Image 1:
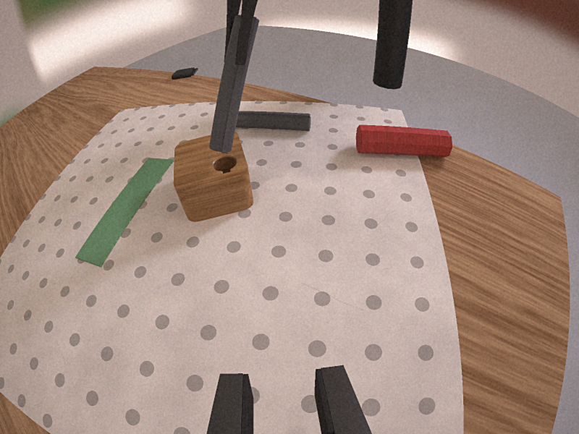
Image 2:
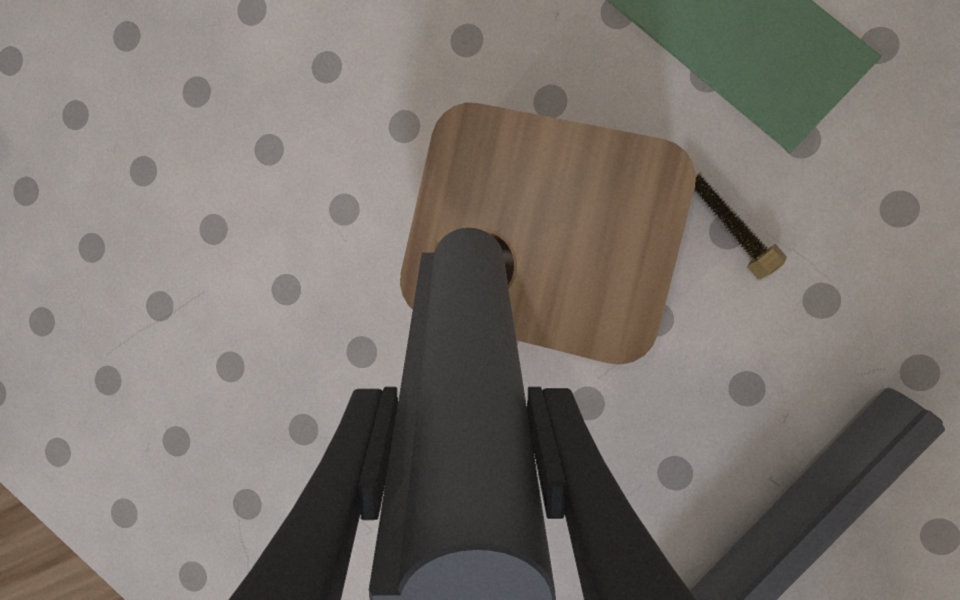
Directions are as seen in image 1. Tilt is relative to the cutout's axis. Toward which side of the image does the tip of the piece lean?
Left

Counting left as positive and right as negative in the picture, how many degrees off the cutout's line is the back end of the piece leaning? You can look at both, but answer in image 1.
-20.9°

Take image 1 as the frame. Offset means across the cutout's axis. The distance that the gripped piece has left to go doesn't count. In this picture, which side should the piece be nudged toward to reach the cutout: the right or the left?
It should be nudged toward the right.

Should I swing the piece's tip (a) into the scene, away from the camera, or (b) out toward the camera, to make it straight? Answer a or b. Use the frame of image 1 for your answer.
a
